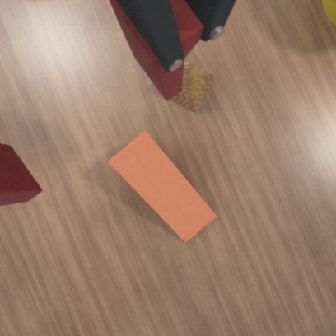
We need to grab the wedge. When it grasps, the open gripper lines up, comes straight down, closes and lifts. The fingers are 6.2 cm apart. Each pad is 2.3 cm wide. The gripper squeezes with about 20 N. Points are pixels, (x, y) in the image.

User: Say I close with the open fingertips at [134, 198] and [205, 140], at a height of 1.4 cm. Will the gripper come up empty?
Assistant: No
